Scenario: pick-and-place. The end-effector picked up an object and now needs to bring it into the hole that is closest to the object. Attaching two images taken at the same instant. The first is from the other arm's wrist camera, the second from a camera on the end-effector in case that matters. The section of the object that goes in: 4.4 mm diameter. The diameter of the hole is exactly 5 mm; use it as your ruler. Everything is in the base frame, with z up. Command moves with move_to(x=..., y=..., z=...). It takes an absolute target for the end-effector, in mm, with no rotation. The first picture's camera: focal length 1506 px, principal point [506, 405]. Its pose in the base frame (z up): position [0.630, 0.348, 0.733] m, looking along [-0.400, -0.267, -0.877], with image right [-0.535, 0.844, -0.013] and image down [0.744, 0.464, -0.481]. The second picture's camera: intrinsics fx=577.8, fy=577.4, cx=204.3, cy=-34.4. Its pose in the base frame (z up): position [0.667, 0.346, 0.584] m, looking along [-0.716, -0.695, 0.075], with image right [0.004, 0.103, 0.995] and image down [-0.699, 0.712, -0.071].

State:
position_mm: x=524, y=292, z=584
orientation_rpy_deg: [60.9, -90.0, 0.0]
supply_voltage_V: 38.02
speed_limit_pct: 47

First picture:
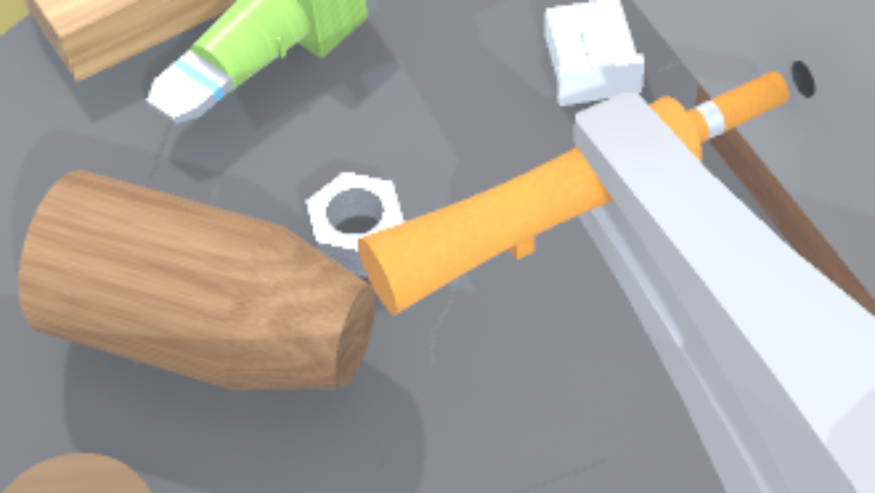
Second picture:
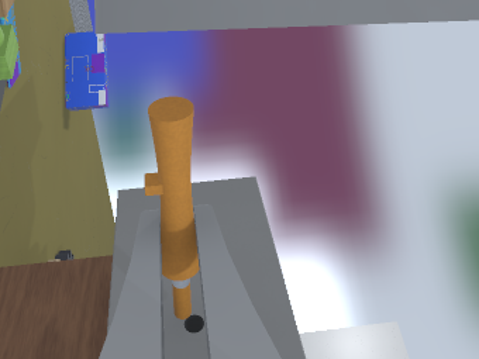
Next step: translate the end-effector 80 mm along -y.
move_to(x=524, y=212, z=584)

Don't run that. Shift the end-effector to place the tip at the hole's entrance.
move_to(x=524, y=295, z=587)
